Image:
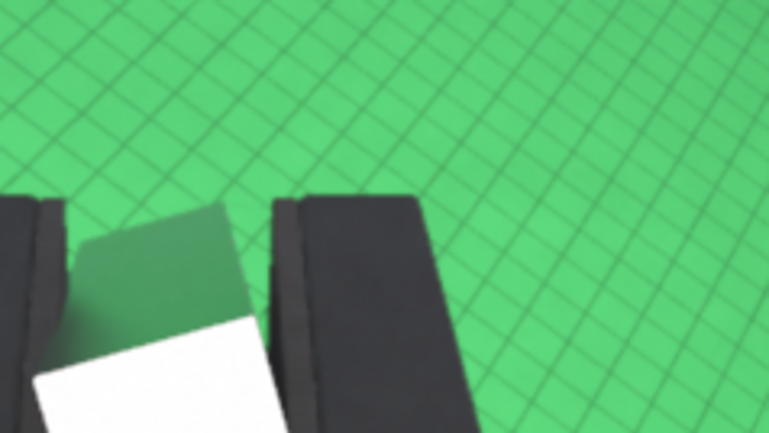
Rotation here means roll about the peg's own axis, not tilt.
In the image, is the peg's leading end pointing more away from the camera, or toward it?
away
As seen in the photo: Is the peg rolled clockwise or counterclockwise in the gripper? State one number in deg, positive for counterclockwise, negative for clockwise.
16
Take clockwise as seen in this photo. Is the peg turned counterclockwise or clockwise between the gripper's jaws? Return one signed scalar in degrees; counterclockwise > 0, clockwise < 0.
16
